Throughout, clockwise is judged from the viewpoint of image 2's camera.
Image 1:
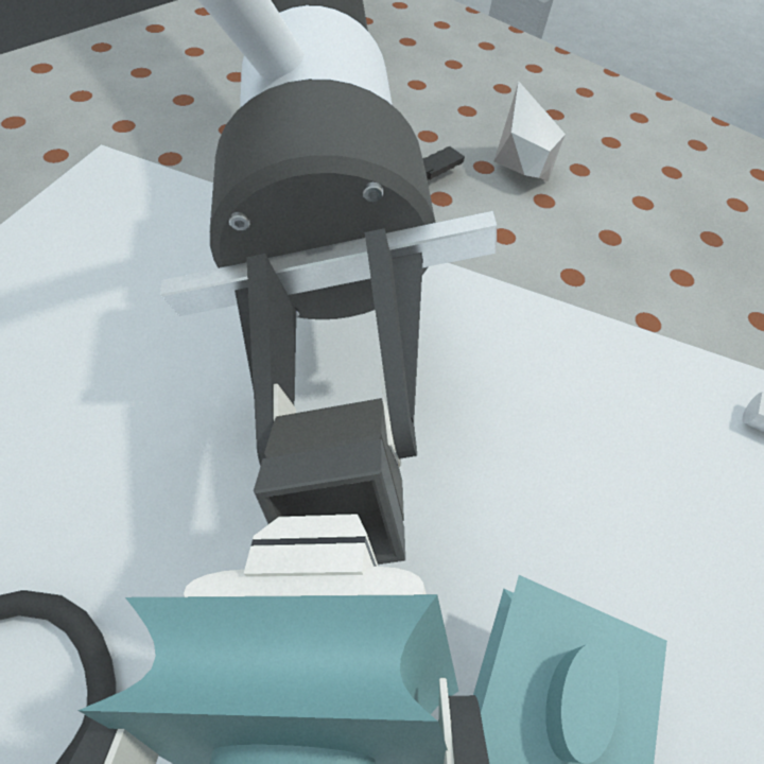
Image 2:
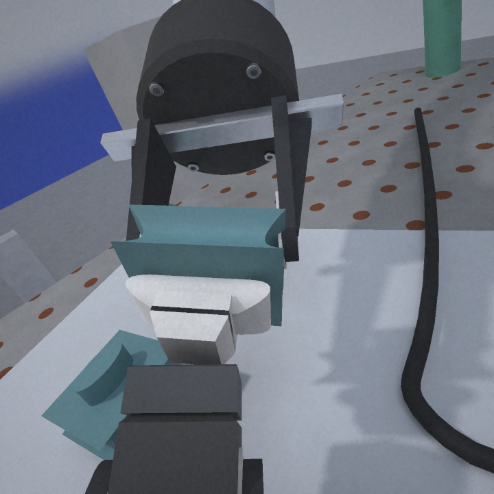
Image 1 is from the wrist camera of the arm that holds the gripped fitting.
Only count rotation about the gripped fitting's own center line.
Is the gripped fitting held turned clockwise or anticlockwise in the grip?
Clockwise

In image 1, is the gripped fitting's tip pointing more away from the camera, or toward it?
Away
